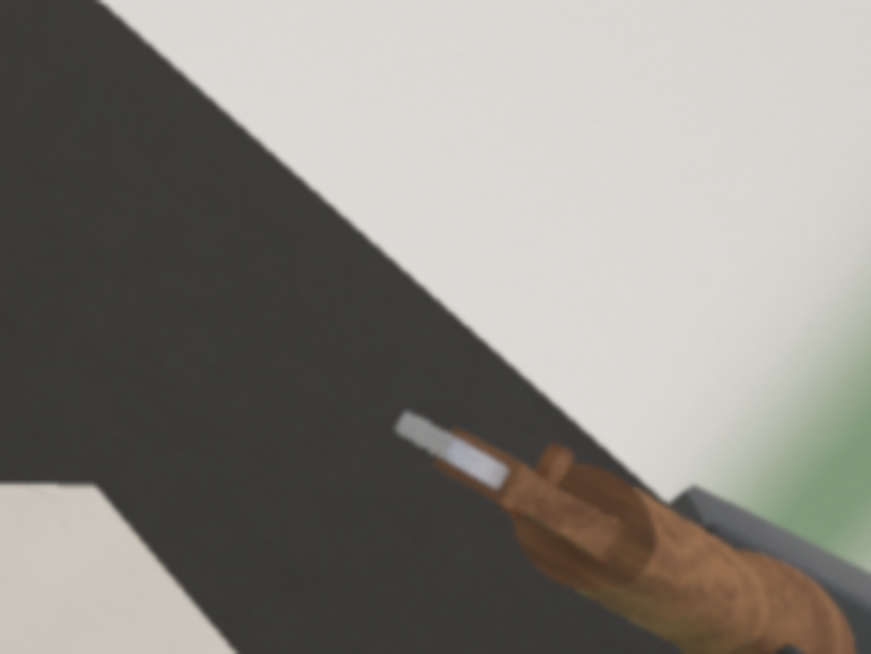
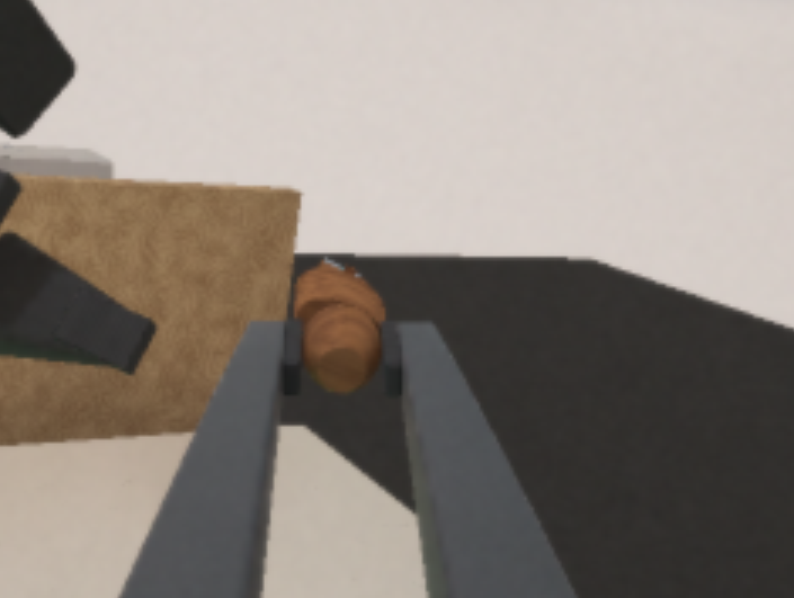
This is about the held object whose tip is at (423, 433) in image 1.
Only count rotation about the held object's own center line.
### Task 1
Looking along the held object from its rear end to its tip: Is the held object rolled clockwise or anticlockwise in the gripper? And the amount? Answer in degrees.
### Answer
25° clockwise

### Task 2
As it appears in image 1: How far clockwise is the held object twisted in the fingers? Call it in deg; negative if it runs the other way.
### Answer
-25
